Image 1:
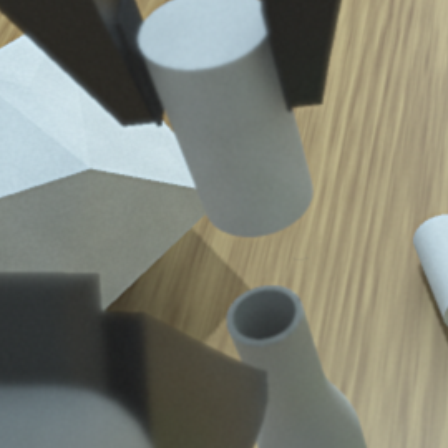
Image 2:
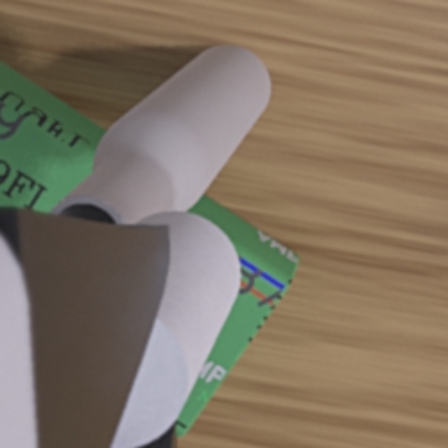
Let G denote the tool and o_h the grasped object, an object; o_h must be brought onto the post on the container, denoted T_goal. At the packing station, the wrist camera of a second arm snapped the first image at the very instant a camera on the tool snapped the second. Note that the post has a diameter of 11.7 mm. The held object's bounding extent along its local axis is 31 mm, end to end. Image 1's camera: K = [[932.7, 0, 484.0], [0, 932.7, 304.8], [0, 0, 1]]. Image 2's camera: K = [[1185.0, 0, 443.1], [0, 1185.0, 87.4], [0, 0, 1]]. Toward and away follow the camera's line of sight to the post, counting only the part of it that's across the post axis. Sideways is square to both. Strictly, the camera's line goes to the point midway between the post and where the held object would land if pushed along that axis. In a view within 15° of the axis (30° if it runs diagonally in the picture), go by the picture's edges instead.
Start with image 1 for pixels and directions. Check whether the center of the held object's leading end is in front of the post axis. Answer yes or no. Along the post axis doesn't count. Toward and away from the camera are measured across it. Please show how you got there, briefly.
Image 1: leading end at x=259, y=198, post at x=264, y=314
Image 2: leading end at x=176, y=271, post at x=85, y=236
Let g be the gap along the axis, d the offset away from image 1's camera, and s the offset to the right in image 1
s ≈ 4.9 mm
In image 1 it looks 16.9 mm out along the axis: 0.64 g + 0.77 d - 0.02 s = 16.9
In image 2 it looks -4.2 mm out along the axis: 0.42 g - 0.77 d + 0.48 s = -4.2
Solving: g = 9.9 mm, d = 13.9 mm
=> No
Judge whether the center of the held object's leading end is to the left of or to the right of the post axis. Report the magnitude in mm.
4.9 mm right
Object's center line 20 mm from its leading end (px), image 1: x=226, y=94
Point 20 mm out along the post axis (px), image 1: x=231, y=224
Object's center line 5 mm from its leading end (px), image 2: x=167, y=286
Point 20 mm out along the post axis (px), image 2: x=34, y=290
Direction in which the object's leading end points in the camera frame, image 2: [0.01, -0.20, 0.98]
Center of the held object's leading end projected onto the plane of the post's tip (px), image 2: x=193, y=246
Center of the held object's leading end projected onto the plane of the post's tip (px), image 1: x=273, y=241
